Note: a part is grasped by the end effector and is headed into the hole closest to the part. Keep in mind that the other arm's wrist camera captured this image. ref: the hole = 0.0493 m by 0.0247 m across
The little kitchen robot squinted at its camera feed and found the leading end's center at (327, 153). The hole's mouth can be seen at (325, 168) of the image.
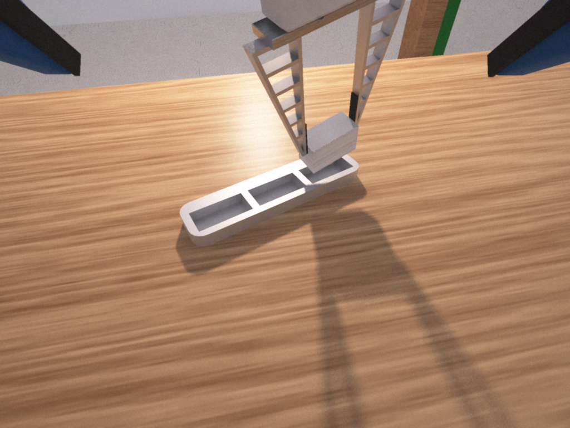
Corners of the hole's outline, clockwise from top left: (297, 170), (337, 154), (353, 166), (312, 183)
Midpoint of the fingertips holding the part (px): (328, 138)
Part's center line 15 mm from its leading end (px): (327, 142)
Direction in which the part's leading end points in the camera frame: [0.10, 0.50, 0.86]
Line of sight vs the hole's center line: 53.3°
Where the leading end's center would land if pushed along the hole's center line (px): (325, 166)
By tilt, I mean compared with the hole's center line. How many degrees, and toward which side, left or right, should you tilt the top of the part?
2.7 degrees, right
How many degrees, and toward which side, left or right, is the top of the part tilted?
2.7 degrees, left
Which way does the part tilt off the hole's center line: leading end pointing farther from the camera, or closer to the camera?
Farther
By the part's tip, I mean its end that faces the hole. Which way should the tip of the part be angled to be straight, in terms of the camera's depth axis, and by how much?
Toward the camera, 14.8°
